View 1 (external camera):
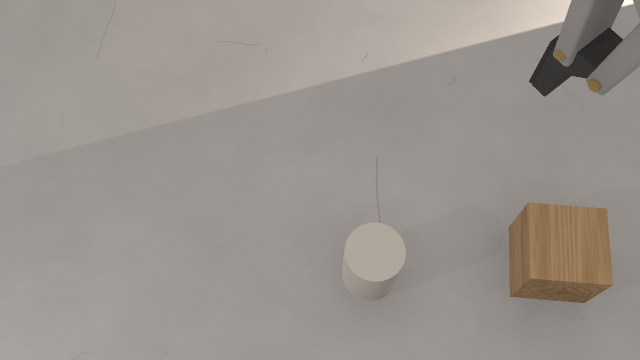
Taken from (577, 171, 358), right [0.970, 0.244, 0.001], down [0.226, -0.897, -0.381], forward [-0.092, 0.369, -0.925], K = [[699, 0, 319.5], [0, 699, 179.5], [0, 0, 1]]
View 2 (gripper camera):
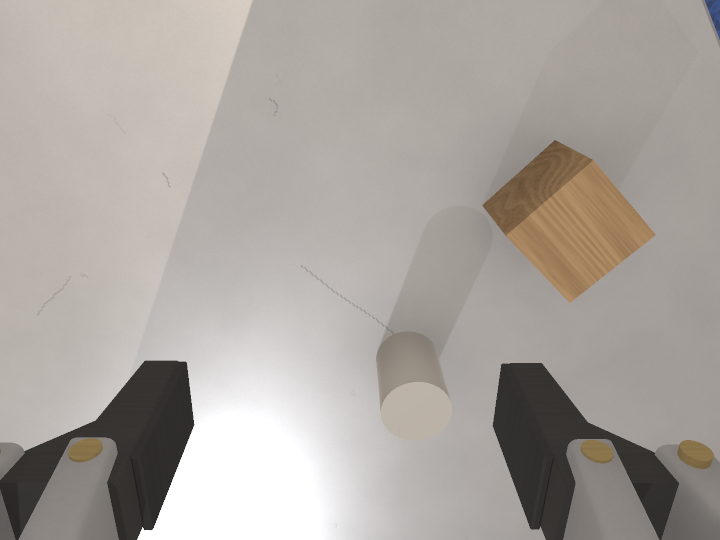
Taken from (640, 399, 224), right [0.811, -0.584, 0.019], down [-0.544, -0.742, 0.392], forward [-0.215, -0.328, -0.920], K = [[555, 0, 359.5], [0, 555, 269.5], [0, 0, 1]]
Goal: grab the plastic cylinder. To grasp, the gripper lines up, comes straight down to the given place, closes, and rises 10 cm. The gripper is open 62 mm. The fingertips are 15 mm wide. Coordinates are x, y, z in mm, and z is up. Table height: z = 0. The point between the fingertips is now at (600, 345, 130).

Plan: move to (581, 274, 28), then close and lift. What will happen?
It's held firmly, and lifts cleanly.

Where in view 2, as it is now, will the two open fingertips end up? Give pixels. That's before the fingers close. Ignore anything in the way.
(337, 383) and (483, 383)

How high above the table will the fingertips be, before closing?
28 mm
